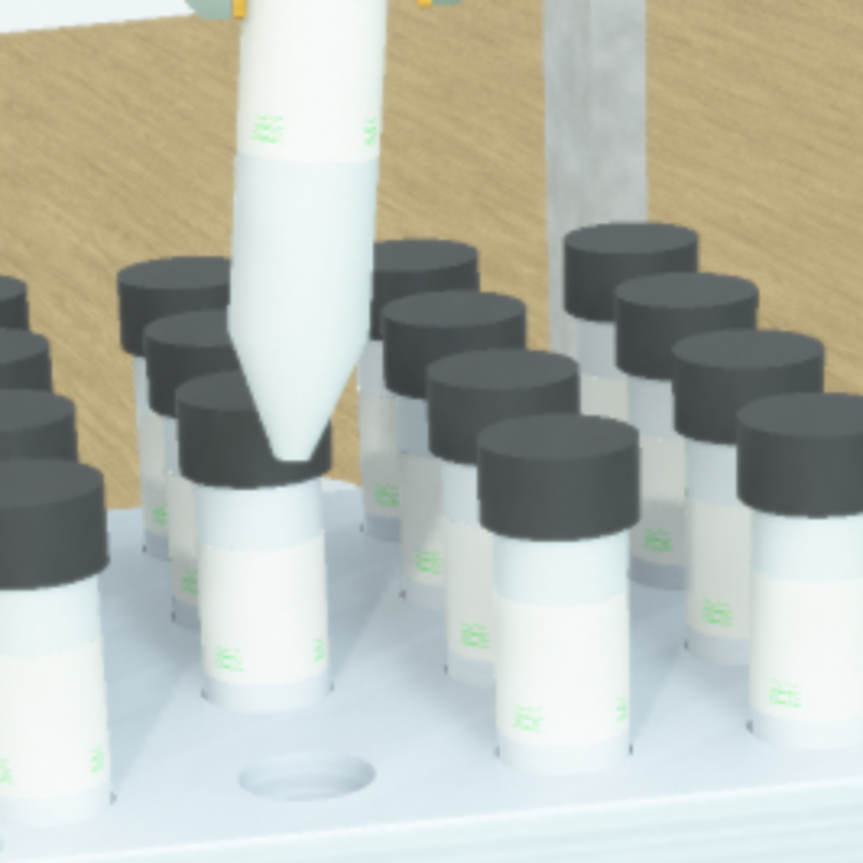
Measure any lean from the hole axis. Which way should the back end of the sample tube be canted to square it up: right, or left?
It should be canted left.
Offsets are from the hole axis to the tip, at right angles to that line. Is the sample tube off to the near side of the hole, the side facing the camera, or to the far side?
near
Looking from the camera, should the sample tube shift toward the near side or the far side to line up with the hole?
Far side
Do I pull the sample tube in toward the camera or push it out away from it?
Push it out away from the camera, 3.3 mm.
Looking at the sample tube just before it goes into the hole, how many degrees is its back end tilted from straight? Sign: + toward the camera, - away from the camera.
-4°
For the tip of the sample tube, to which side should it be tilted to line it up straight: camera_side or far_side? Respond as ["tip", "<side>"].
["tip", "far_side"]
